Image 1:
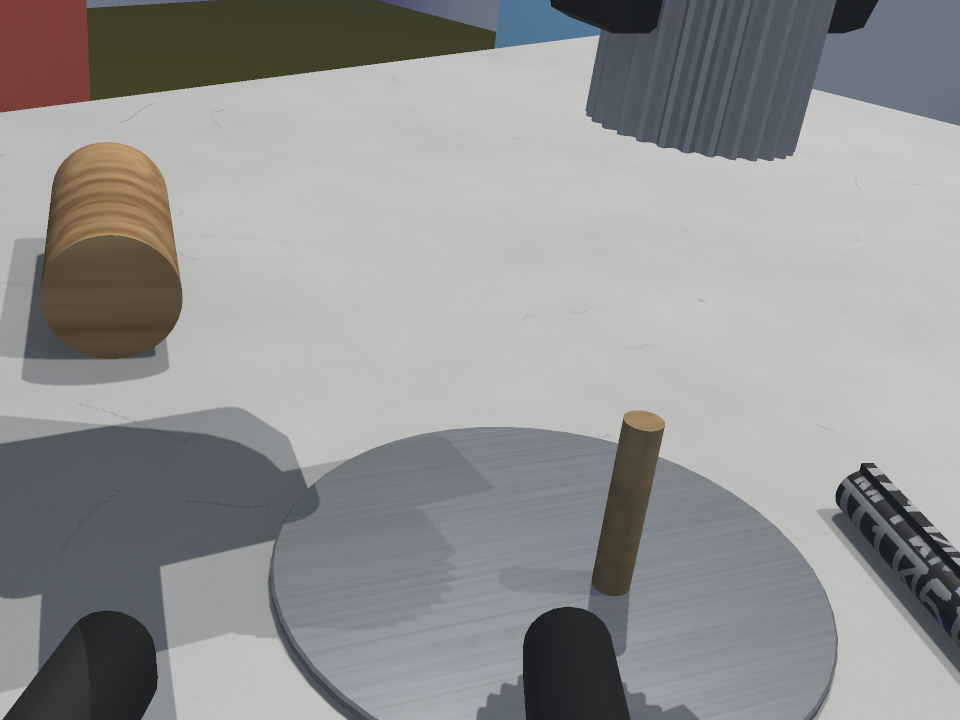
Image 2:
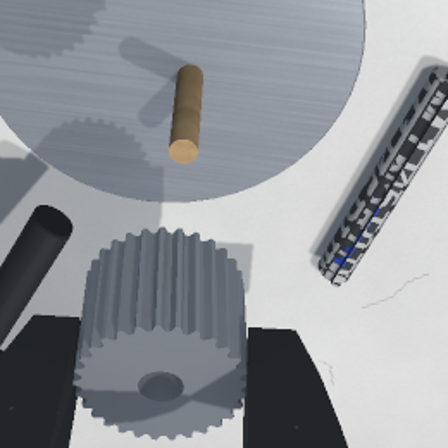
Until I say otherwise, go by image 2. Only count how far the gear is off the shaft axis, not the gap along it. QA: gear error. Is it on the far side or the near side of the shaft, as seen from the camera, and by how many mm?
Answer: Near side, 1.6 mm
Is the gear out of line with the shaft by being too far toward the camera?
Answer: Yes
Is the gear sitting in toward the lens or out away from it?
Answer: in
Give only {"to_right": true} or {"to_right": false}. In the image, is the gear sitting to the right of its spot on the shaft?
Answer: {"to_right": false}
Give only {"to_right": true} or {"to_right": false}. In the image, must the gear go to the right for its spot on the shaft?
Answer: {"to_right": true}
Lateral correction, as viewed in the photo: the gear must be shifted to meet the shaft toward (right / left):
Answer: Right
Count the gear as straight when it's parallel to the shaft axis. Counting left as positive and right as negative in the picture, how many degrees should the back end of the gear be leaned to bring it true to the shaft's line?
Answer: 2°
